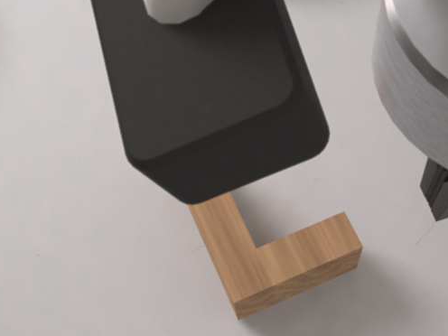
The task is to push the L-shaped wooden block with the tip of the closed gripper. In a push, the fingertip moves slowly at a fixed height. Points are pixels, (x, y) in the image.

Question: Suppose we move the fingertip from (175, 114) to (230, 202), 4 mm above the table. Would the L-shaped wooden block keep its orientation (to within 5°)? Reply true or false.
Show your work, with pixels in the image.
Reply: In the image, it goes mostly down.
The center of mass is at (251, 238). Projected to the push's height, it's at (252, 246).
The push's line passes through the center of mass.
Pushing down, through the center of mass, slides it with almost no turn.
Answer: true
